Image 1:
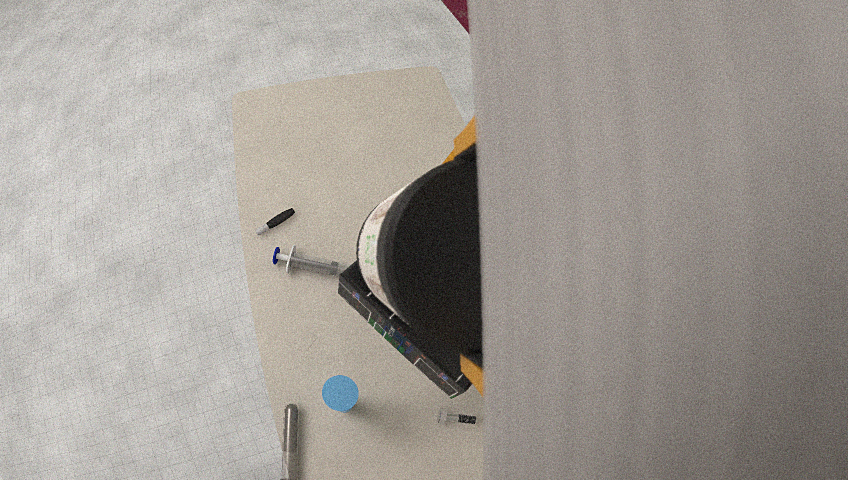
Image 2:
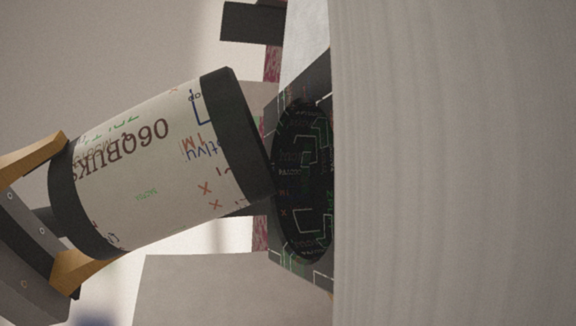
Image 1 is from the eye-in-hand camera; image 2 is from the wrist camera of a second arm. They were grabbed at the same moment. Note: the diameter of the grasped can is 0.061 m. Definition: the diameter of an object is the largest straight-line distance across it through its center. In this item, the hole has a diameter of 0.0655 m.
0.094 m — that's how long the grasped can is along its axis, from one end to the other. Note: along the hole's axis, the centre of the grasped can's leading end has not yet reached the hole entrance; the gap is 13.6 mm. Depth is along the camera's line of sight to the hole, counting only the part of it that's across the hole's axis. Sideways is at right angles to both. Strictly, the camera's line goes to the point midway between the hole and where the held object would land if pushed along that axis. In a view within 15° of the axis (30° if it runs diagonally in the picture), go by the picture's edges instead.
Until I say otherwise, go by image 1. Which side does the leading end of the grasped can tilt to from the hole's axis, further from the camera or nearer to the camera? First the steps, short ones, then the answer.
Leading end at [415, 251]
50 mm back along its center line: [444, 253]
If it were straight, that would be at [440, 195]
The difference has a component of 39.9 px nearer to the camera
At about 2.03 px/mm, that's 39.9 / 2.03 = 19.7 mm
Its rear end leans asin(19.7 / 50) = 23° that way, so its leading end points further from the camera
Answer: Further

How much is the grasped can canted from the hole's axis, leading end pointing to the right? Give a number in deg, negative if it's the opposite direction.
-15
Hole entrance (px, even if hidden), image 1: [456, 280]
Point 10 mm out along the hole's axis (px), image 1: [462, 272]
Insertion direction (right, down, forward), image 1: [-0.23, 0.49, 0.84]
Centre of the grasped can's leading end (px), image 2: [255, 128]
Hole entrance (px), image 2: [295, 181]
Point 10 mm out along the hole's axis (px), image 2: [272, 181]
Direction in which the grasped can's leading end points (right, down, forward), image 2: [0.92, -0.38, 0.10]
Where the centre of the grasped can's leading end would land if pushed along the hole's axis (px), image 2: [283, 129]
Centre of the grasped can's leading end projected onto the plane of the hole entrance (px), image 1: [410, 263]

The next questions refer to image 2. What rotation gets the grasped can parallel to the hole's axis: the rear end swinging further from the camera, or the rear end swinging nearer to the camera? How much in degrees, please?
17° nearer

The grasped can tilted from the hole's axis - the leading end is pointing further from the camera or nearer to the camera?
Nearer
